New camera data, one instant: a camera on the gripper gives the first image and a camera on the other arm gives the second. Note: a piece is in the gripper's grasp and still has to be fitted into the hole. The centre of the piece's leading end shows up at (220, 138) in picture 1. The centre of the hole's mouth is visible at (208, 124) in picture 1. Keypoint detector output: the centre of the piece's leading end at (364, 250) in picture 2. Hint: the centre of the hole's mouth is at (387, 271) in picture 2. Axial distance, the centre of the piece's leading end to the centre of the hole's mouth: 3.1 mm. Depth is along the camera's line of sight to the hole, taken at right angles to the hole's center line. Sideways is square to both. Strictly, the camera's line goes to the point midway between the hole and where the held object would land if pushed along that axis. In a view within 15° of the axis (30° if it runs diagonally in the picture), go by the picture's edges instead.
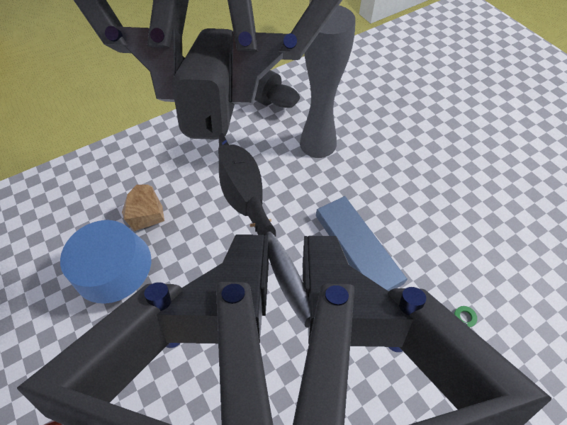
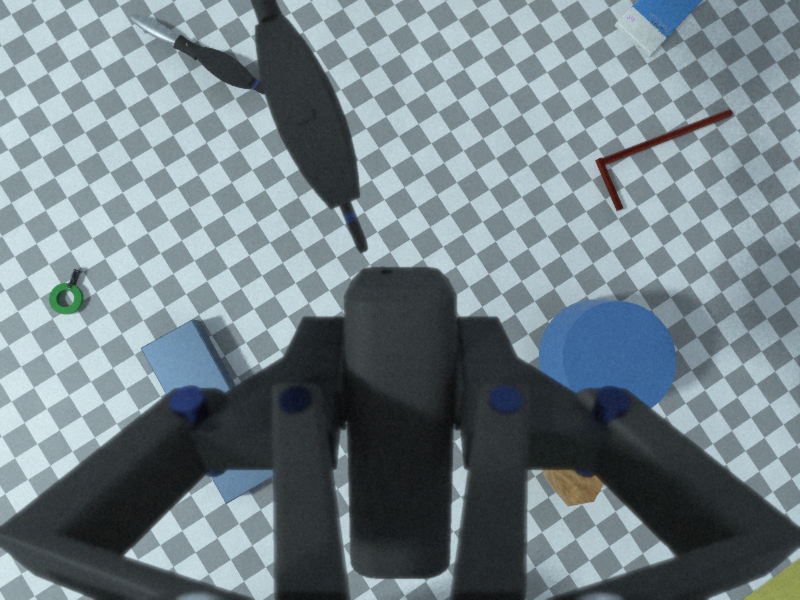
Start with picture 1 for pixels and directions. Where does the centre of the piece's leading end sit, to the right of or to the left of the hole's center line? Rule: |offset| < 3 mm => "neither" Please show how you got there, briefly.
Tip at (220, 138), hole at (208, 124)
Gap along the axis ≈ 3.1 mm
Pushed straight in, it lands at (221, 134)
Its miss has a component of 15.1 px right
Scale that way ≈ 2.94 px/mm
Offset = 15.1 / 2.94 = 5.1 mm
Answer: Right
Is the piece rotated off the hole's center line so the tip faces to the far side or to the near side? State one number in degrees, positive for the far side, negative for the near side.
8
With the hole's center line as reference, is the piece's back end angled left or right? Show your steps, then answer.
Tip at (220, 138)
50 mm back along its center line: (265, 230)
If it were straight, that would be at (192, 239)
The difference has a component of 66.1 px right
At about 3.94 px/mm, that's 66.1 / 3.94 = 16.8 mm
Its back end leans asin(16.8 / 50) = 20° that way, so its tip points left
Answer: Right
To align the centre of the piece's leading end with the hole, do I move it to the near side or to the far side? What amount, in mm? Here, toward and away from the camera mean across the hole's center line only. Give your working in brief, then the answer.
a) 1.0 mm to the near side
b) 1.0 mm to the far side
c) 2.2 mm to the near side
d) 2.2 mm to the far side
Picture 1: tip at (220, 138), hole at (208, 124)
Picture 2: tip at (364, 250), hole at (387, 271)
Let g be the gap along the axis, d the offset away from picture 1's camera, and s the offset to the right in picture 1
s ≈ 5.1 mm
In picture 1 it looks 3.3 mm out along the axis: 0.5 g + 0.87 d - 0.03 s = 3.3
In picture 2 it looks 3.7 mm out along the axis: 0.99 g + 0.15 d + 0.06 s = 3.7
Solving: g = 3.1 mm, d = 2.2 mm
Answer: c
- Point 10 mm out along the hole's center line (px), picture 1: (203, 138)
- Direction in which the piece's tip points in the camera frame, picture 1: [-0.35, -0.62, 0.70]
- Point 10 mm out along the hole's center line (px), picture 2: (386, 213)
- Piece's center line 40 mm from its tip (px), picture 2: (273, 24)
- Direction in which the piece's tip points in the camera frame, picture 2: [0.36, 0.90, 0.24]
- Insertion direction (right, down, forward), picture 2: [0.00, 0.97, 0.24]
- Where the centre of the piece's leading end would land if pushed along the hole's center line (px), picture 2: (365, 267)
